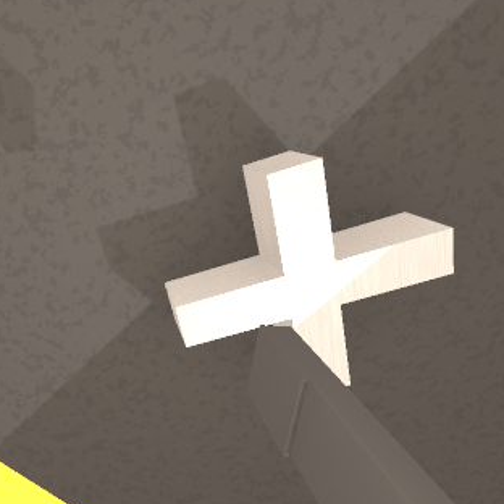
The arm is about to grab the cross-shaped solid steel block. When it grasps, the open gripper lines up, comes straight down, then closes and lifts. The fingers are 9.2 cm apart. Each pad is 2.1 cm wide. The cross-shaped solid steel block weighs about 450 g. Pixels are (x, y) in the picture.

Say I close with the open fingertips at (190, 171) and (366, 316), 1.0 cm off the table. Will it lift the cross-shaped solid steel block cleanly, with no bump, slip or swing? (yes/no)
yes
